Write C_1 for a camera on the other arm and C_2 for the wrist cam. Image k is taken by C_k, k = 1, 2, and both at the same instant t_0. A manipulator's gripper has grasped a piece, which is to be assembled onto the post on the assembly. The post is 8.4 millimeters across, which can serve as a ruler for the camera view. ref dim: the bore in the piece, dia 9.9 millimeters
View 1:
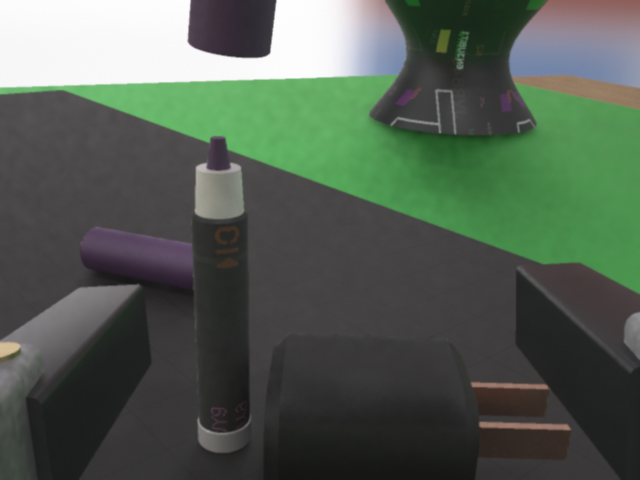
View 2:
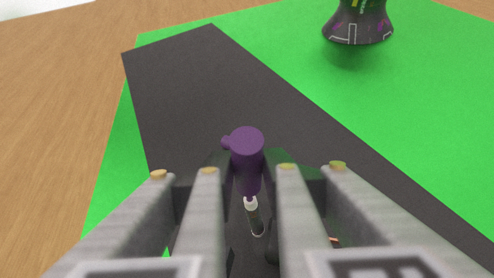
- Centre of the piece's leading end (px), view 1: (229, 48)
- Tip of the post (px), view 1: (217, 137)
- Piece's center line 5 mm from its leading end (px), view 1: (232, 16)
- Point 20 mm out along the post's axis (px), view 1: (215, 12)
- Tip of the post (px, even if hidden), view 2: (248, 194)
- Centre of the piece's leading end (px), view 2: (248, 185)
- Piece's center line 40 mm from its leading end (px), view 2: (246, 142)
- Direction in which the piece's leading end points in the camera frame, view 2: [0.03, 0.58, 0.81]
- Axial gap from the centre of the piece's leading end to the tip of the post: 14.8 mm
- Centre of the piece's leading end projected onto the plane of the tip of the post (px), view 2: (251, 198)
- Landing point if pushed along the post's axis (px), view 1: (230, 140)
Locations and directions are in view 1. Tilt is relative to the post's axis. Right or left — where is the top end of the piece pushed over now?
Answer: It is pushed over to the right.
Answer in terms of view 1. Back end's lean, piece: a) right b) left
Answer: a
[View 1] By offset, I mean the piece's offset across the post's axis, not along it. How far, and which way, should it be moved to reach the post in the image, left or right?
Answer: 2.1 mm left
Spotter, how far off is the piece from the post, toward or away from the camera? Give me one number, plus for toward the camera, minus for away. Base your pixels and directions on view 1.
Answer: +2.2 mm
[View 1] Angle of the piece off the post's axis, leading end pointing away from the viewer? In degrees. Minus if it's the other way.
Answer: 6.0
